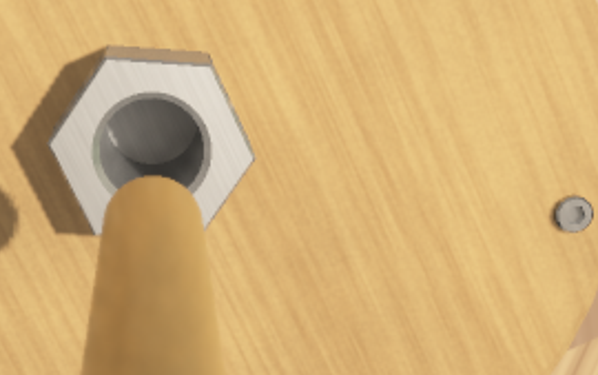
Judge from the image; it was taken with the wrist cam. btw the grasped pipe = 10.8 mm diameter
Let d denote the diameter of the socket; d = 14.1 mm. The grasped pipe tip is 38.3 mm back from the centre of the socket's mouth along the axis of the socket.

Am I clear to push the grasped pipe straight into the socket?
Yes. It's lined up and straight, so guide it straight in.

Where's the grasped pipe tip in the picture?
(152, 225)

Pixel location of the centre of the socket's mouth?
(151, 151)

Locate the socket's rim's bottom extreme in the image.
(151, 203)

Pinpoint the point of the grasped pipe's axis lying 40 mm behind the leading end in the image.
(152, 341)

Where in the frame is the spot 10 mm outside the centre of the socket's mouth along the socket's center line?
(151, 166)

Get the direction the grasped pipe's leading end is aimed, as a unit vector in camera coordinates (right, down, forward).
[0.00, -0.27, 0.96]

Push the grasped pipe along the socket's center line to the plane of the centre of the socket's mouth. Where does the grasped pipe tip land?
(152, 158)
